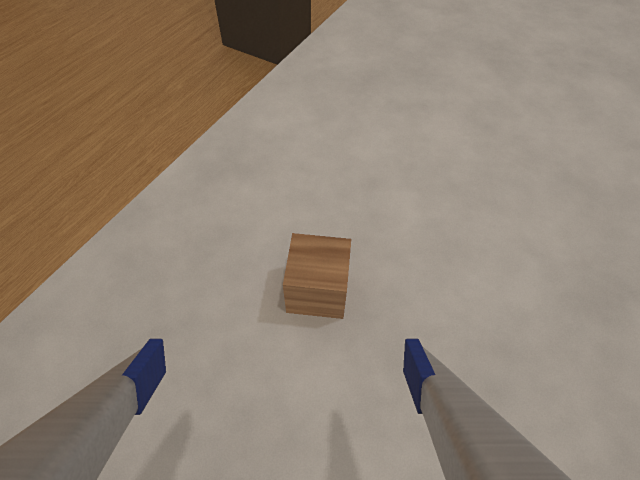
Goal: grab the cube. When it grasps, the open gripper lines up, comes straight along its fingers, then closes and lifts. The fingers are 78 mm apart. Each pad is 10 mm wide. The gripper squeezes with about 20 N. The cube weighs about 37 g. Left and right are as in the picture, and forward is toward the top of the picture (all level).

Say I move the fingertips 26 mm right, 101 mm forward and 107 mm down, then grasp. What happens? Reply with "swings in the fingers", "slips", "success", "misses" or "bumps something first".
success
